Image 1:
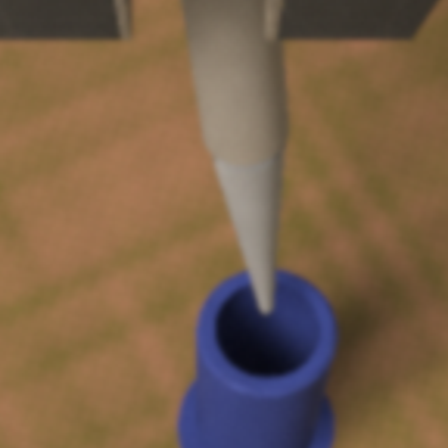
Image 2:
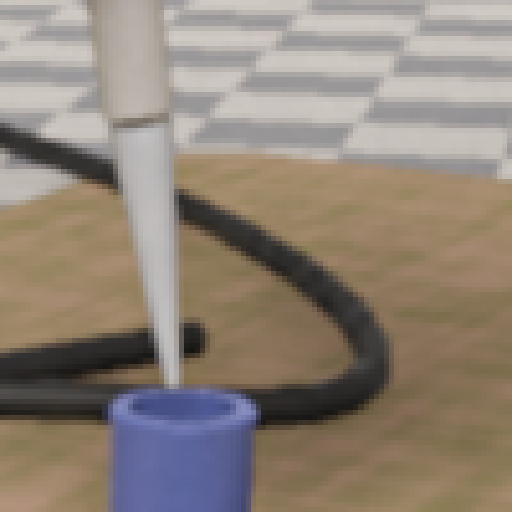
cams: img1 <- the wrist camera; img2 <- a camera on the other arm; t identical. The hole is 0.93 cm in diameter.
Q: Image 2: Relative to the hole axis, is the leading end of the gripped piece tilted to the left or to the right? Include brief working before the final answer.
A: Leading end at (173, 385)
30 mm back along its center line: (128, 33)
If it were straight, that would be at (182, 31)
The difference has a component of 54.6 px to the left
At about 12.22 px/mm, that's 54.6 / 12.22 = 4.5 mm
Its top leans asin(4.5 / 30) = 9° that way, so its leading end points to the right
=> right
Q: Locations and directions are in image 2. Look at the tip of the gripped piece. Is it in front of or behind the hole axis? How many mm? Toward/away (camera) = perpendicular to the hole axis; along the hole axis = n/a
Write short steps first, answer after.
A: Image 2: leading end at (173, 385), hole at (182, 406)
Image 1: leading end at (266, 307), hole at (267, 329)
Let g be the gap along the axis, d the offset away from image 2's camera, and s the offset to the right in image 2
s ≈ -0.9 mm
In image 2 it looks 1.8 mm out along the axis: 0.96 g + 0.28 d = 1.8
In image 1 it looks 1.9 mm out along the axis: 0.42 g + 0.8 d - 0.42 s = 1.9
Solving: g = 1.6 mm, d = 1.1 mm
=> 1.1 mm behind
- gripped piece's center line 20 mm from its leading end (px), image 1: (249, 161)
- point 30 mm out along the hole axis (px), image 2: (193, 52)
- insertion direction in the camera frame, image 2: [0.00, 0.93, 0.36]
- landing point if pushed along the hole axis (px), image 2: (172, 402)
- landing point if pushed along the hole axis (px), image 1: (266, 314)
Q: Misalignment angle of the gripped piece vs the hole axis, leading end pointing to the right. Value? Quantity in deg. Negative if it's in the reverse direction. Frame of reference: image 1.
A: 7
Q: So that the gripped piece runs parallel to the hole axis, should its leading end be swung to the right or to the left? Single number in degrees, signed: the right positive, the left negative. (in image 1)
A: -7
